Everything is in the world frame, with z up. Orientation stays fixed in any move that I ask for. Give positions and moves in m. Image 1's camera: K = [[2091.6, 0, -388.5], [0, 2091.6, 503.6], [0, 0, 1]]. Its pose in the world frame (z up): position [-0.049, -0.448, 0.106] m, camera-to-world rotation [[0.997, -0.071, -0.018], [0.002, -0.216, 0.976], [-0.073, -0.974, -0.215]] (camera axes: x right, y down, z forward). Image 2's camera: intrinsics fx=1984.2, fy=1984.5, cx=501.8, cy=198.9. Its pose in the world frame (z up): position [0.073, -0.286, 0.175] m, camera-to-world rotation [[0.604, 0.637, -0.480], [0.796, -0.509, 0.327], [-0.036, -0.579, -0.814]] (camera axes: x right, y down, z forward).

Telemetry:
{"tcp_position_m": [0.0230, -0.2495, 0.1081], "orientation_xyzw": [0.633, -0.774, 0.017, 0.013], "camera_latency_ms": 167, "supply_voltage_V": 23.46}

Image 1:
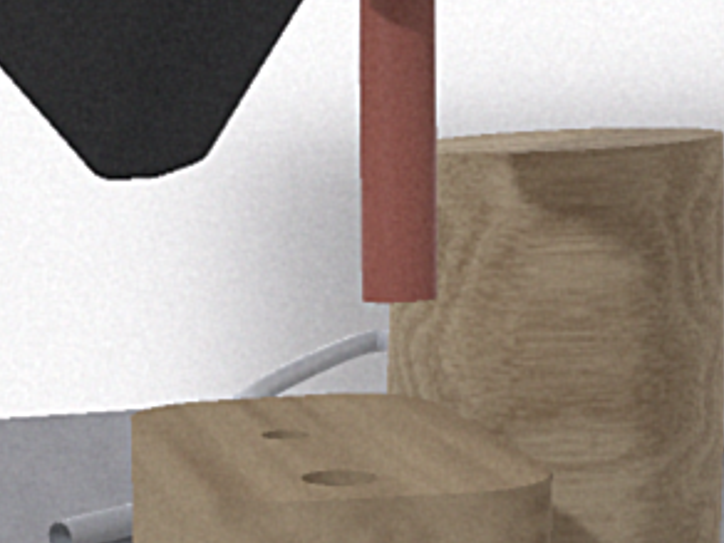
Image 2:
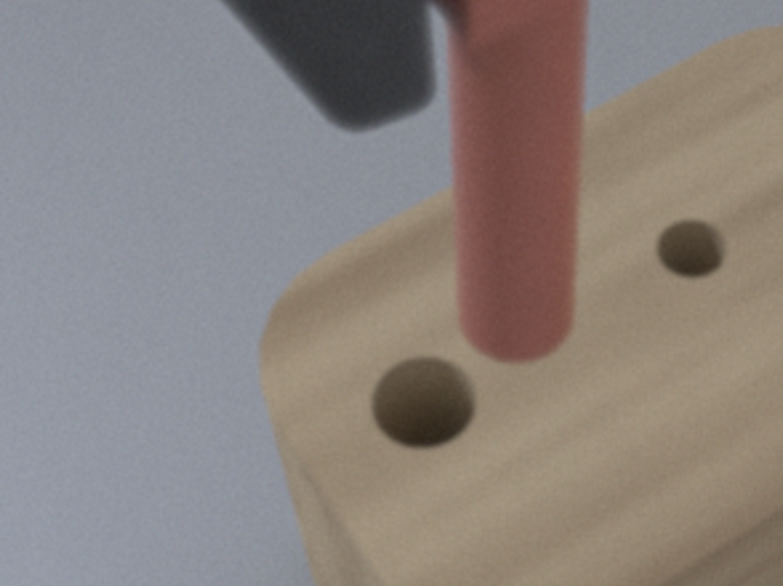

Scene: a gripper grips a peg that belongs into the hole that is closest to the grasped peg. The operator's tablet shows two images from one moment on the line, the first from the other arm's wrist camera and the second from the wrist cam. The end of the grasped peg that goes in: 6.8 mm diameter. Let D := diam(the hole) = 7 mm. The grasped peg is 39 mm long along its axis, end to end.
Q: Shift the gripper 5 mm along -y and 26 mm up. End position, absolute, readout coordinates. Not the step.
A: [0.0230, -0.2545, 0.1341]
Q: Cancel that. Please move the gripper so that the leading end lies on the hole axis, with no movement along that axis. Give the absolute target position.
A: [0.0163, -0.2526, 0.1081]
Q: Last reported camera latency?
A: 167 ms
